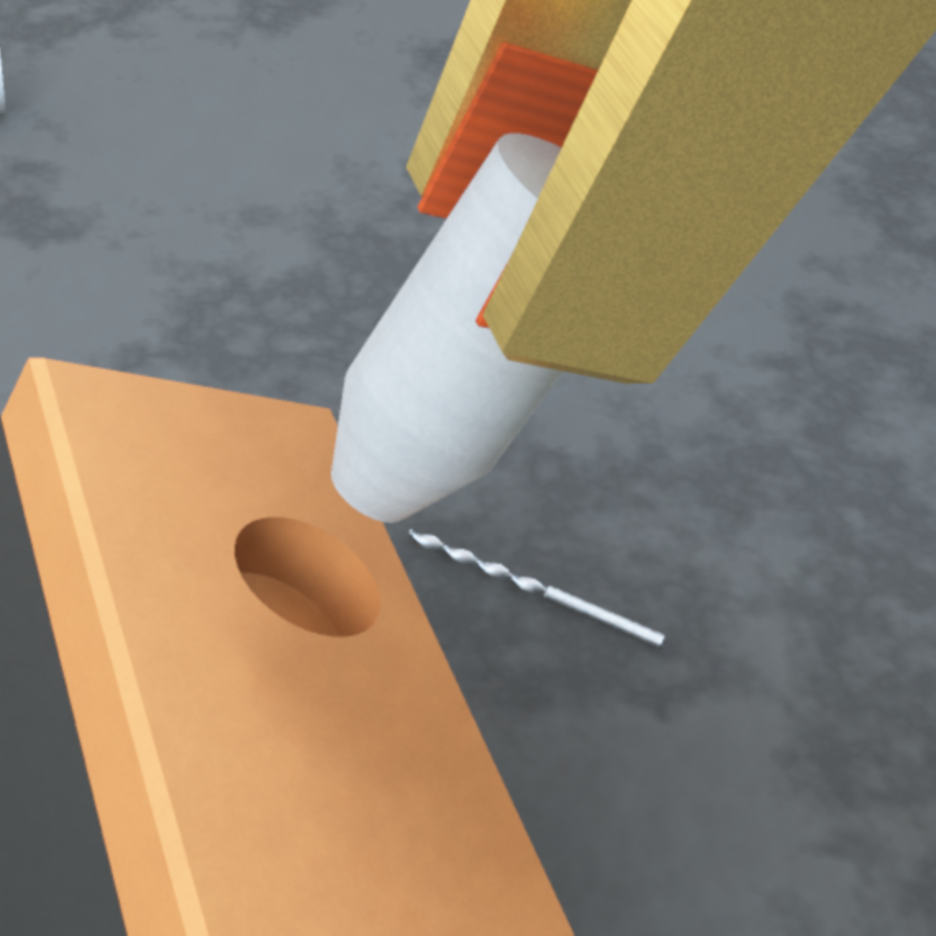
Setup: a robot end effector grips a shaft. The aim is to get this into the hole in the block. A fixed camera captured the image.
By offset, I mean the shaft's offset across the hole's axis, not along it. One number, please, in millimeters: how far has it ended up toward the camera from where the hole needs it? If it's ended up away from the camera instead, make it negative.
+29.0 mm

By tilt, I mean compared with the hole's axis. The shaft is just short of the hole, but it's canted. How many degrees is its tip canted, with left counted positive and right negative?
+2°

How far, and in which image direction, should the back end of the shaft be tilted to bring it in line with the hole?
2° to the left

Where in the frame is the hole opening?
(308, 575)

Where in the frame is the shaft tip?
(369, 490)

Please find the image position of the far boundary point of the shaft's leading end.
(381, 471)

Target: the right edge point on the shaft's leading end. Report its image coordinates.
(406, 515)

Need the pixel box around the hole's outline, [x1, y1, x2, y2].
[234, 517, 380, 636]

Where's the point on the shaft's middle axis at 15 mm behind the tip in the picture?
(437, 394)

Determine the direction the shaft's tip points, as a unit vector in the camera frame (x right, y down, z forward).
[-0.48, 0.75, 0.45]

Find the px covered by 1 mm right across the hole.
7.2

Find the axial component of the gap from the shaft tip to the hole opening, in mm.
35.5

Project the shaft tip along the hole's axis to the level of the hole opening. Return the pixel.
(239, 695)

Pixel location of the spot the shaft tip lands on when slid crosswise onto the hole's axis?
(428, 385)

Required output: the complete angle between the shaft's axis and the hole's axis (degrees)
2
